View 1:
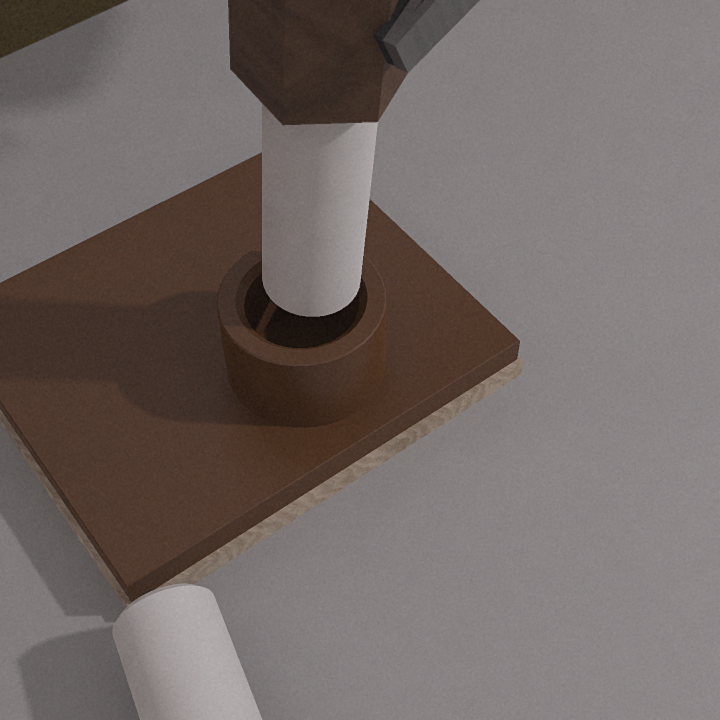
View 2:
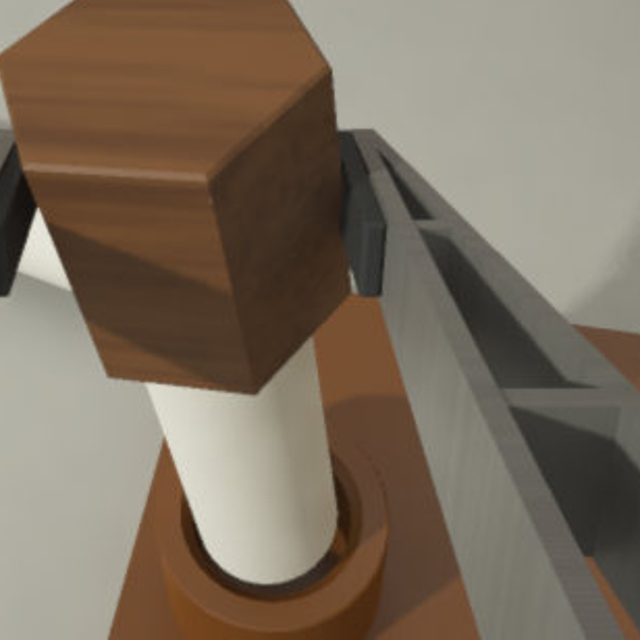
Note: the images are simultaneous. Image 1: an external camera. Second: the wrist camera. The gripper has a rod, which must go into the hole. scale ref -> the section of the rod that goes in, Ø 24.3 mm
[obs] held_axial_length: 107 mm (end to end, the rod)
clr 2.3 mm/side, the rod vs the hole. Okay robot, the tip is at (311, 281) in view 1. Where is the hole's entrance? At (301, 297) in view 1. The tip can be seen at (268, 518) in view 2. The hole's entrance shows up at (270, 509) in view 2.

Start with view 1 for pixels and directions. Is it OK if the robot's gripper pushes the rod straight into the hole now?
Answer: No. Swing the rod's rear end 4° to the left and 3° further from the camera, pivoting on its tip. Move the rod 2.7 mm to the left and 2.0 mm nearer to the camera. Then slide it straight in.
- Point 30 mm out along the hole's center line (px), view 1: (295, 212)
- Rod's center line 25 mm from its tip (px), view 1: (314, 214)
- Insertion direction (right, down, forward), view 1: [0.01, 0.61, 0.79]
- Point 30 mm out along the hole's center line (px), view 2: (267, 423)
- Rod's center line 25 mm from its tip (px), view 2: (251, 449)
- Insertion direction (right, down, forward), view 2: [0.07, 0.71, 0.71]
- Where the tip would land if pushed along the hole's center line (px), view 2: (268, 527)
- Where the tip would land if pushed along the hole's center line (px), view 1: (311, 290)
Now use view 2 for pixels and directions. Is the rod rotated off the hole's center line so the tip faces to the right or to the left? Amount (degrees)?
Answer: 5° right
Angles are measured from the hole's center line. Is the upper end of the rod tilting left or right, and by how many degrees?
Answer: Left, 5 degrees
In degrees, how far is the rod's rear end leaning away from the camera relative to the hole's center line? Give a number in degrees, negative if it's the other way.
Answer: 0
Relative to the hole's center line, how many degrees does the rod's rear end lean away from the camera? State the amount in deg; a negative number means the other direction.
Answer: 0
